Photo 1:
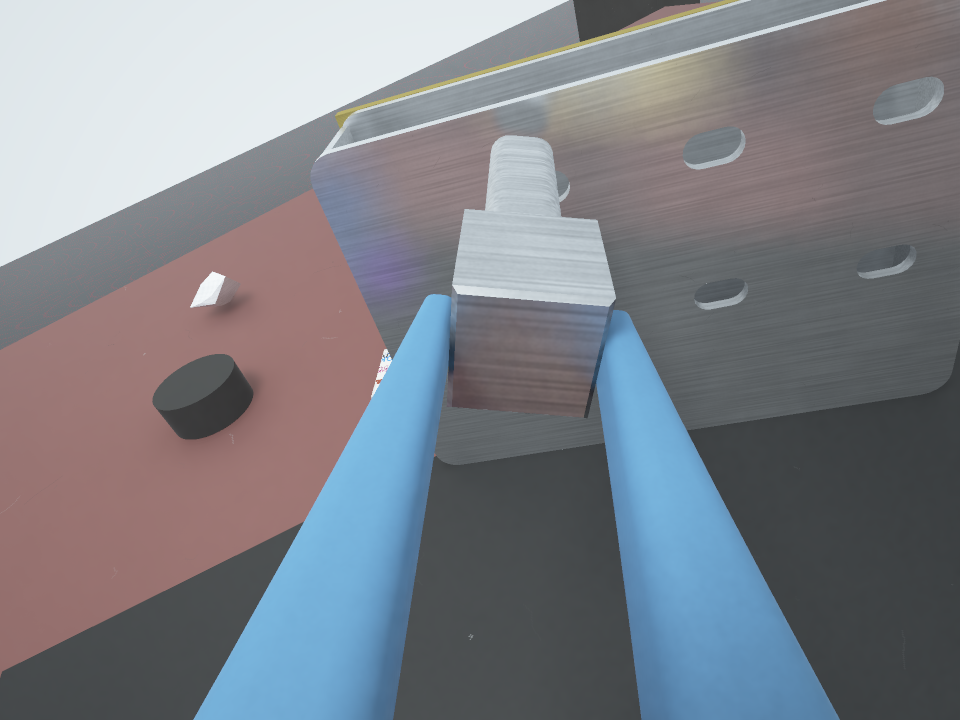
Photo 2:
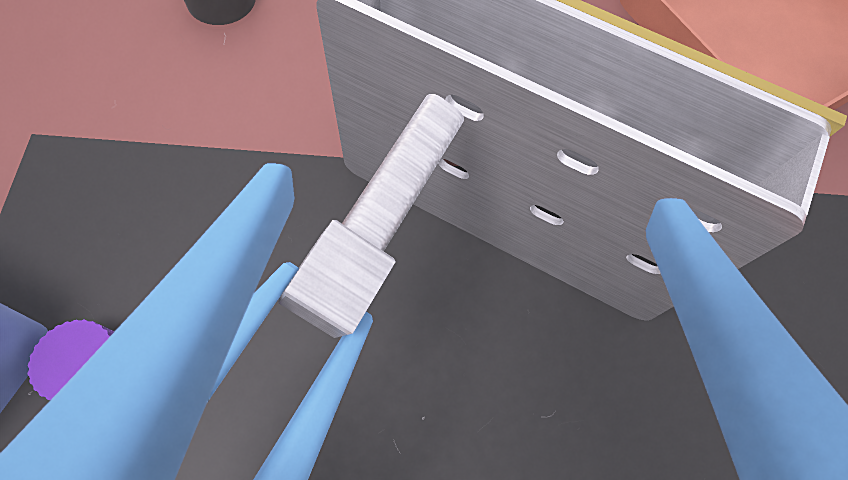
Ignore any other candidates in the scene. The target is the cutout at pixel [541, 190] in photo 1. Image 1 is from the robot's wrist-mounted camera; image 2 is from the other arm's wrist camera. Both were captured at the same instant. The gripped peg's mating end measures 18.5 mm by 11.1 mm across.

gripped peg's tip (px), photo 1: [521, 155]
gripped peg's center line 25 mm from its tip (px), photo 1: [522, 187]
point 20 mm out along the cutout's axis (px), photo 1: [542, 215]
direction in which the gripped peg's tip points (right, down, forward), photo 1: [0.05, -0.61, 0.79]
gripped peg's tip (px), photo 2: [444, 109]
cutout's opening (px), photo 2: [464, 107]
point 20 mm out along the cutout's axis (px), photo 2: [444, 140]
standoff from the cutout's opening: 18.4 mm
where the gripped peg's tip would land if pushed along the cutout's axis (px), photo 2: [465, 78]
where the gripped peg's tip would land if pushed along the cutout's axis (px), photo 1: [521, 134]

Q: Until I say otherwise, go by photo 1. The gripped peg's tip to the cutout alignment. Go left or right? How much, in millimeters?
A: 5.8 mm right

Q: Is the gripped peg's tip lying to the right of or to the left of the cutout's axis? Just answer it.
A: left

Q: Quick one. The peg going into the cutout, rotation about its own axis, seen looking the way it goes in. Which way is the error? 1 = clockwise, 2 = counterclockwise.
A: 1

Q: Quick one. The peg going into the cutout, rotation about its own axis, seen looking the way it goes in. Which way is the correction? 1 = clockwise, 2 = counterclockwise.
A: 2

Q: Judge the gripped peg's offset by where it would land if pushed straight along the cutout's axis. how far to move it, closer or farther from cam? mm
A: farther, 19.0 mm

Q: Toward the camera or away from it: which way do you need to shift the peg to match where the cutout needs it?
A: Away

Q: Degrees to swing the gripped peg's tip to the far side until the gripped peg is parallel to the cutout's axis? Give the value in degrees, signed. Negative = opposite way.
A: 0

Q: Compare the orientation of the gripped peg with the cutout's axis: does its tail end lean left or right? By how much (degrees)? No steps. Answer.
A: 0°

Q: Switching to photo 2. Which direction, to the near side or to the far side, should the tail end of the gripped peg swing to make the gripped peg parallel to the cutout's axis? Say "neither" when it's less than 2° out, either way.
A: neither
